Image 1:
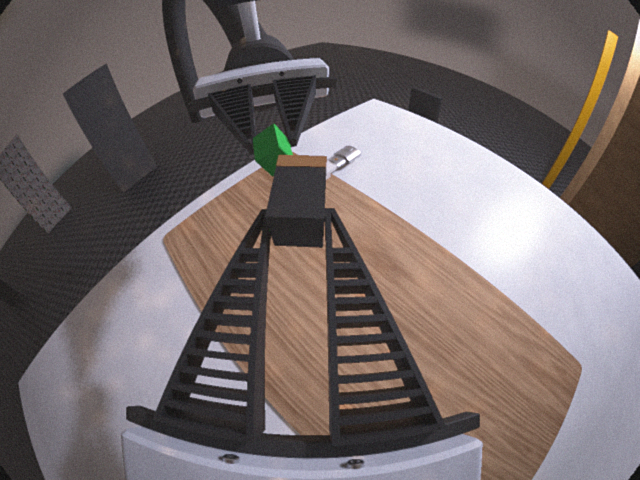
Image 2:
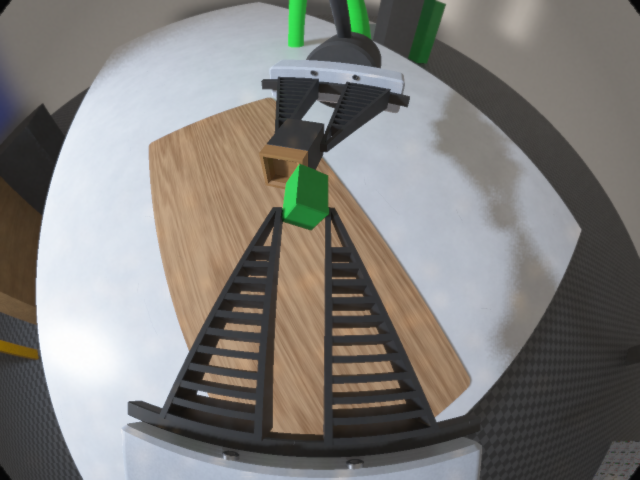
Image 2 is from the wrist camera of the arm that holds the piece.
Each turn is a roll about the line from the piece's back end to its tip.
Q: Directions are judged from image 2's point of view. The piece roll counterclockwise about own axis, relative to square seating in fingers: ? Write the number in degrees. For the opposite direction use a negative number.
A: -30
